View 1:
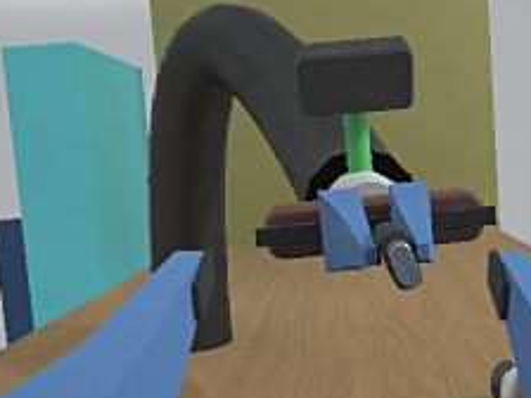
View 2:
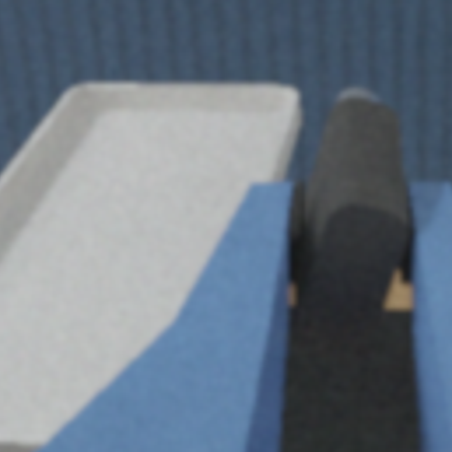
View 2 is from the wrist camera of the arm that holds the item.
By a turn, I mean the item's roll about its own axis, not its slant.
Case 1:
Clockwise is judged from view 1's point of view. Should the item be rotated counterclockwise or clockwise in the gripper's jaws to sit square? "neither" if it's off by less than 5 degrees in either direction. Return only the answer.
clockwise

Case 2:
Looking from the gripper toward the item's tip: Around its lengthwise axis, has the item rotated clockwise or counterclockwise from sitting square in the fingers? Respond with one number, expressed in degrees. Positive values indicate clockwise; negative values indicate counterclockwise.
16.1
